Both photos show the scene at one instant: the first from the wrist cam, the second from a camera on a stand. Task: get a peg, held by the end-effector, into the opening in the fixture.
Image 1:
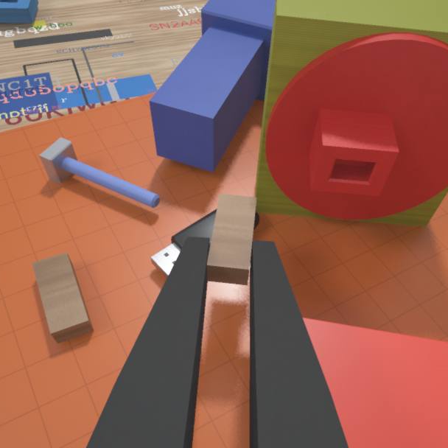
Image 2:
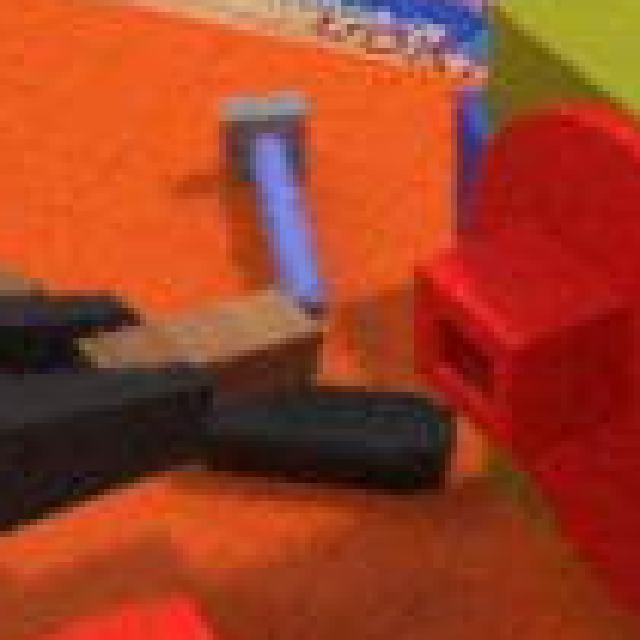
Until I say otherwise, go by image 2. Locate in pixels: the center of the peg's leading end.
[299, 331]
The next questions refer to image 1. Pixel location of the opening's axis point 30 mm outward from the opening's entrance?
[361, 240]
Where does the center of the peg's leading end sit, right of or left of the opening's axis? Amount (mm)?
41 mm left
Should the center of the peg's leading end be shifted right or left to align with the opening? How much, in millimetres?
41 mm right
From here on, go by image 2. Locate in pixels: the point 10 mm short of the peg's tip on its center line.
[240, 347]
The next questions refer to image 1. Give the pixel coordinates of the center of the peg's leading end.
[237, 204]
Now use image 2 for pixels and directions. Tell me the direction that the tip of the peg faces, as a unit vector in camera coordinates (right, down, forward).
[0.87, -0.23, 0.43]
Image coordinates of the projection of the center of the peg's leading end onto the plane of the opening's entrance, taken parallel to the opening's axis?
[321, 323]
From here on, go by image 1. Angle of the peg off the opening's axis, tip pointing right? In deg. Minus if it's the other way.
1
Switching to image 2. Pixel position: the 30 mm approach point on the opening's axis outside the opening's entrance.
[279, 433]
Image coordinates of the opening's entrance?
[463, 362]
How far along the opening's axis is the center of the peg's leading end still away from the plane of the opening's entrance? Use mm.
4 mm
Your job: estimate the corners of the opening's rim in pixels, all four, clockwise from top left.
[436, 314], [490, 361], [490, 411], [436, 363]
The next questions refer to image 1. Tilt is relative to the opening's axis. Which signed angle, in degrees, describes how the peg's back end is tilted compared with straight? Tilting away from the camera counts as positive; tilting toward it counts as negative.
-4°
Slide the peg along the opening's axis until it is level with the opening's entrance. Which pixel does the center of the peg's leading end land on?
[238, 196]
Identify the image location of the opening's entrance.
[352, 172]
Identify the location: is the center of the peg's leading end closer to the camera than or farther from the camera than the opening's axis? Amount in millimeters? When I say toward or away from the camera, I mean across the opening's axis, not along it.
10 mm farther
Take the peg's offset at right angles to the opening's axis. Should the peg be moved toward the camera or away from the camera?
toward the camera
